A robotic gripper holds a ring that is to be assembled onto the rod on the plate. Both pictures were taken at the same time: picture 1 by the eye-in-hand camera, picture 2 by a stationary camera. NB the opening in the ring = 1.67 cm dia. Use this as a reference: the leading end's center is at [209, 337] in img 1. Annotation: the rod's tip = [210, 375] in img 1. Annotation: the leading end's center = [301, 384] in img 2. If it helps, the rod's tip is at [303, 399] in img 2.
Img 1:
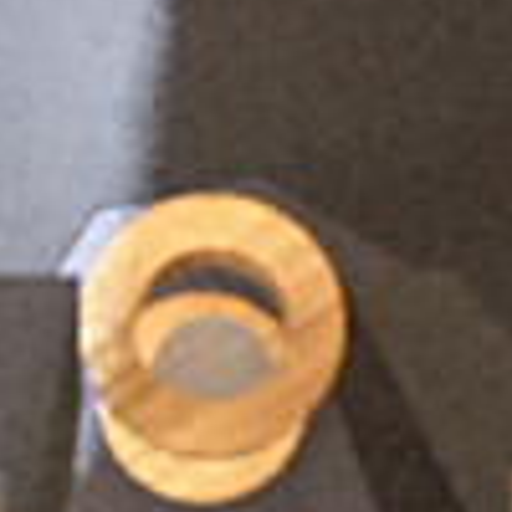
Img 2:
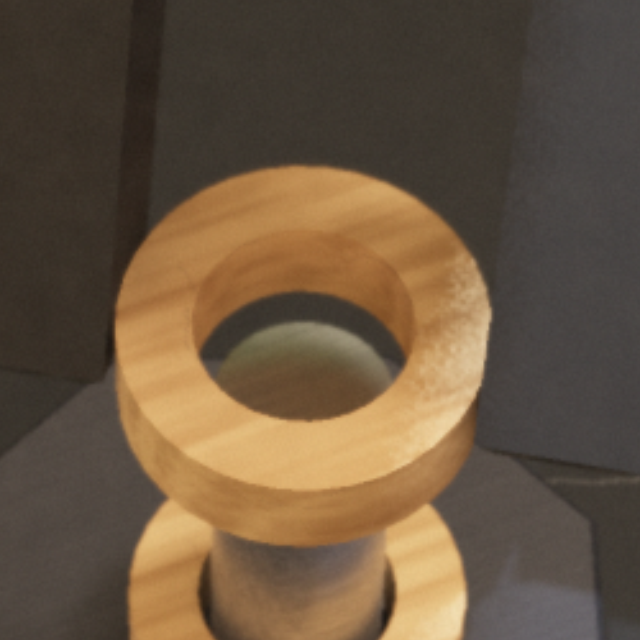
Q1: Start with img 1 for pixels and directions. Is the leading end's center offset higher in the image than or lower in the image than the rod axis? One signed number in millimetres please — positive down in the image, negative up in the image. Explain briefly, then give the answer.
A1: Leading end at [209, 337], rod at [210, 375]
Gap along the axis ≈ 7.6 mm
Pushed straight on, it lands at [207, 344]
Its miss has a component of 30.1 px up in the image
Scale that way ≈ 8.53 px/mm
Offset = 30.1 / 8.53 = 3.5 mm
So: -3.5

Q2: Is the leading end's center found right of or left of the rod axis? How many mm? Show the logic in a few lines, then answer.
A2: Leading end at [209, 337], rod at [210, 375]
Gap along the axis ≈ 7.6 mm
Pushed straight on, it lands at [207, 344]
Its miss has a component of 3.3 px left
Scale that way ≈ 8.59 px/mm
Offset = 3.3 / 8.59 = 0.4 mm
So: Left, 0.4 mm

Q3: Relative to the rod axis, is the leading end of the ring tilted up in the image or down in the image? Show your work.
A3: Leading end at [209, 337]
10 mm back along its center line: [212, 321]
If it were straight, that would be at [213, 325]
The difference has a component of 4.2 px up in the image
At about 9.4 px/mm, that's 4.2 / 9.4 = 0.4 mm
Its top leans asin(0.4 / 10) = 2° that way, so its leading end points down in the image
So: Down

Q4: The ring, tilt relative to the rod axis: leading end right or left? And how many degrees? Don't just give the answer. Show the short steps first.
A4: Leading end at [209, 337]
10 mm back along its center line: [212, 321]
If it were straight, that would be at [213, 325]
The difference has a component of 0.8 px left
At about 9.48 px/mm, that's 0.8 / 9.48 = 0.1 mm
Its top leans asin(0.1 / 10) = 1° that way, so its leading end points right
So: Right, 1°

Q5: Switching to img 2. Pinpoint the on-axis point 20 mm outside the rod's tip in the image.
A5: [308, 252]

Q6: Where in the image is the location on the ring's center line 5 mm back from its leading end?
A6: [302, 350]

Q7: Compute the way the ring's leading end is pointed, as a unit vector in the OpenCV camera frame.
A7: [-0.04, 0.60, 0.80]

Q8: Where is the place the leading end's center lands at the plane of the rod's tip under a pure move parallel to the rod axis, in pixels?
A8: [300, 437]

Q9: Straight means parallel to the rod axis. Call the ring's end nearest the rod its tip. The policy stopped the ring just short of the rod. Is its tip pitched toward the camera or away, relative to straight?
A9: Its tip is pitched away from the camera.
